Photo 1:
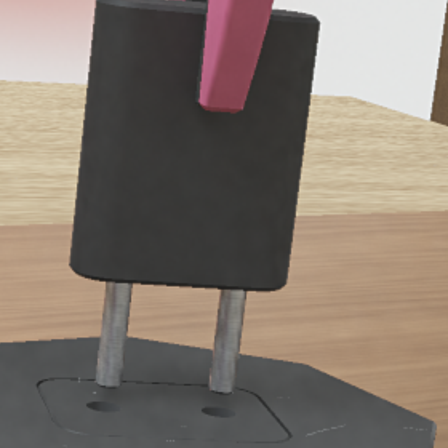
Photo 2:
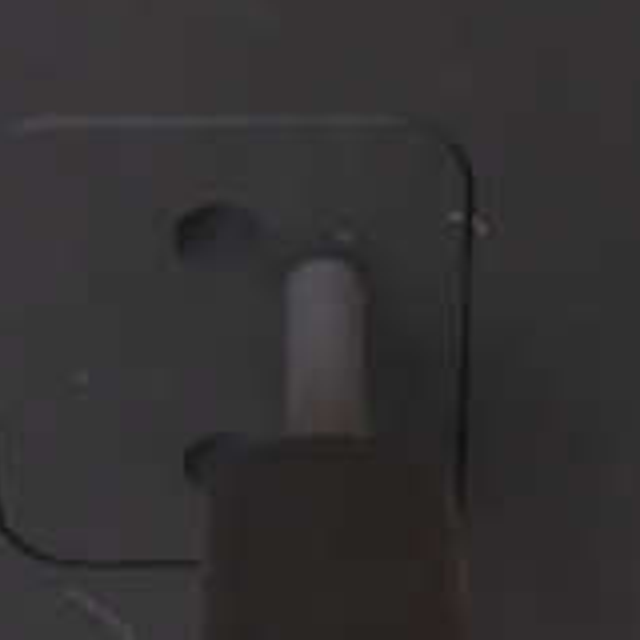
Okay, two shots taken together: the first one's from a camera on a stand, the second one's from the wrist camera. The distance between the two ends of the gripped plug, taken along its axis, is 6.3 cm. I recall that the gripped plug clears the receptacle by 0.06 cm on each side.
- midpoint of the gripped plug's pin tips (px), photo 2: [322, 395]
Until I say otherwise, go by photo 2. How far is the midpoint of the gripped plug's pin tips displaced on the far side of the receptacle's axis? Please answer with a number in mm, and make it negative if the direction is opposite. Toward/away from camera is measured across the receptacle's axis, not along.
1.6
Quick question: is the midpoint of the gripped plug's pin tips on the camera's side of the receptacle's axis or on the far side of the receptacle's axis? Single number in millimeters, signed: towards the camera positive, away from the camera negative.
-1.6
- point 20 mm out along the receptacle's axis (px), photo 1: [175, 289]
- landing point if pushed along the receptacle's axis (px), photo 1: [164, 398]
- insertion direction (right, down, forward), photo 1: [-0.10, 0.96, 0.24]
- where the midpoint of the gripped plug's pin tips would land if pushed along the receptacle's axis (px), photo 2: [322, 374]
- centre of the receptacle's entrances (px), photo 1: [161, 409]
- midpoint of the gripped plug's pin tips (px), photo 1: [165, 388]
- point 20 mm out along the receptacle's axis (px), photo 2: [215, 631]
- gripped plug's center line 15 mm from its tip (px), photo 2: [327, 601]
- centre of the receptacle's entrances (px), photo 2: [223, 355]
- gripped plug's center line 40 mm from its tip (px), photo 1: [192, 148]
